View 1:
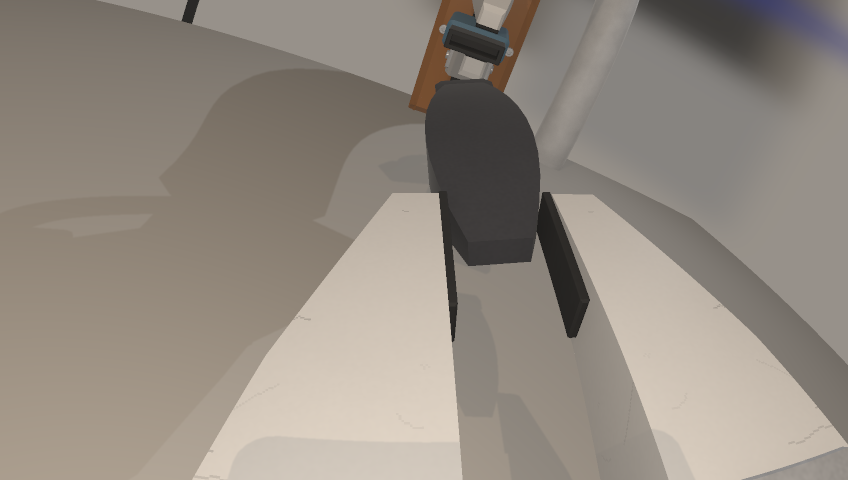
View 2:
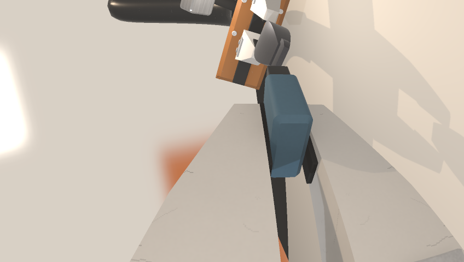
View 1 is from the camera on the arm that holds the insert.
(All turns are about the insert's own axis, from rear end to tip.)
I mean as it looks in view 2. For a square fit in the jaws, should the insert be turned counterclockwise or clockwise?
Counterclockwise
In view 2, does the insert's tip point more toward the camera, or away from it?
Toward
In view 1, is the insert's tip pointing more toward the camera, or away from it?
Away
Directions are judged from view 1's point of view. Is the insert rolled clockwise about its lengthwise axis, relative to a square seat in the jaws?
No
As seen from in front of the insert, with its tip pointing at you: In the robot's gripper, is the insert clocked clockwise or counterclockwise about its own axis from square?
Clockwise
